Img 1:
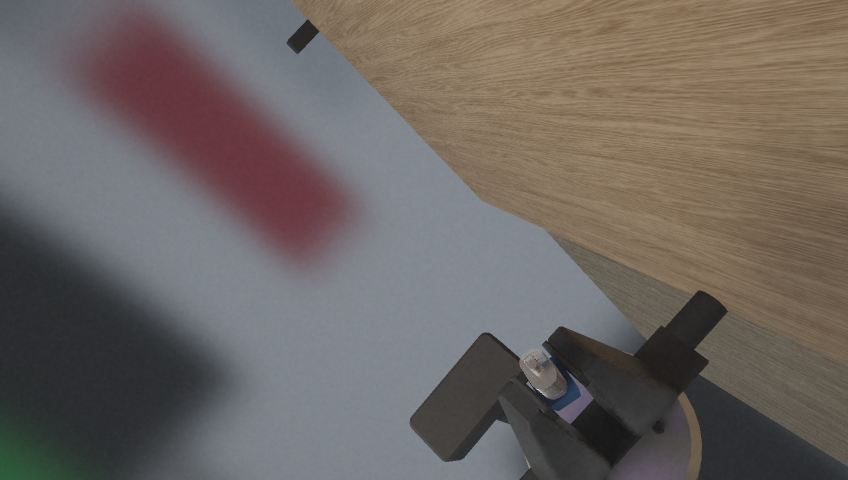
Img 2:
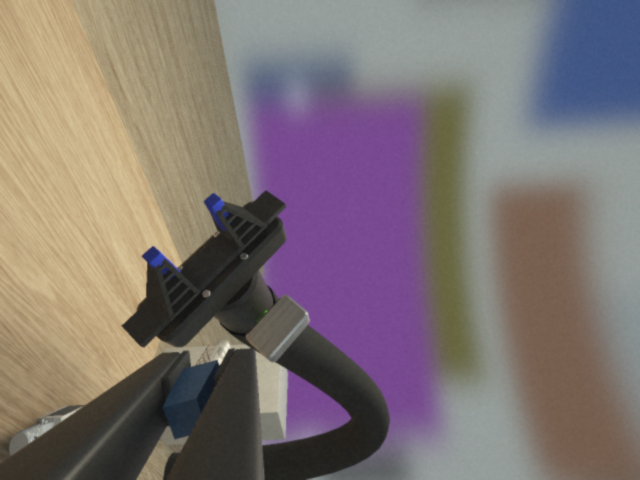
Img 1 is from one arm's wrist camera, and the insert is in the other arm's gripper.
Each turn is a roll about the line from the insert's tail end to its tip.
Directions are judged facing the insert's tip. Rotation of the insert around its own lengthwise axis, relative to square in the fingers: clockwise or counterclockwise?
clockwise

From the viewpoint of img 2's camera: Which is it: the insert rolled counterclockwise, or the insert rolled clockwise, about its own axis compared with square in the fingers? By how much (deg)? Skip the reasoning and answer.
counterclockwise, 12.7 deg

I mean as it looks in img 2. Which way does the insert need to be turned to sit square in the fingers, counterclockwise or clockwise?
clockwise
